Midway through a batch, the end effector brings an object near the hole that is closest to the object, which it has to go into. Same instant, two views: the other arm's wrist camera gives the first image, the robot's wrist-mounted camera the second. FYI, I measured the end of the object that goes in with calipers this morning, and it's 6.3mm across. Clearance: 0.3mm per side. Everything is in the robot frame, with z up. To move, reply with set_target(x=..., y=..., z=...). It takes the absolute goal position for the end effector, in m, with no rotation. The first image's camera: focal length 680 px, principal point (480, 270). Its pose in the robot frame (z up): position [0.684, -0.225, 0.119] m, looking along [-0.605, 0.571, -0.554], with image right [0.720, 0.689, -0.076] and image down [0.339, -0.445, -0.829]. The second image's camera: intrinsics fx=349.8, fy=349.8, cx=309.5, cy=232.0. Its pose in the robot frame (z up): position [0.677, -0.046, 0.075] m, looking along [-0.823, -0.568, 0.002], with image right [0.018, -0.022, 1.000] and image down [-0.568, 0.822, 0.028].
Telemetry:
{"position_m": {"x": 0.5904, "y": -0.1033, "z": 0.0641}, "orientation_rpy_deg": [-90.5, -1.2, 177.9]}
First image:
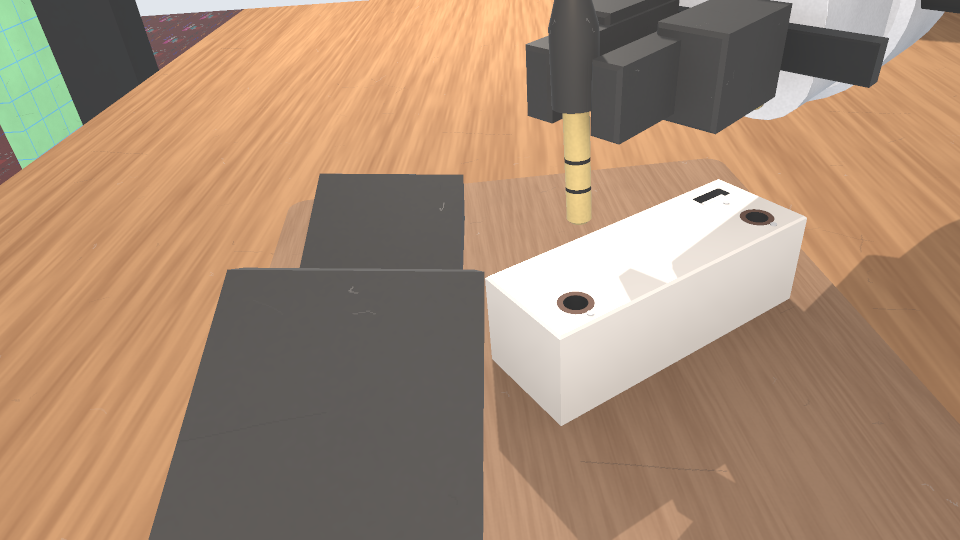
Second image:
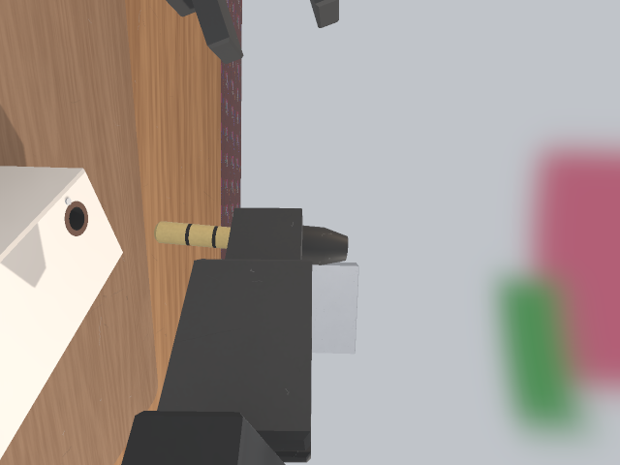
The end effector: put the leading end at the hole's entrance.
set_target(x=0.5916, y=-0.1063, z=0.0403)

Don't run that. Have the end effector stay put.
set_target(x=0.5904, y=-0.1033, z=0.0641)
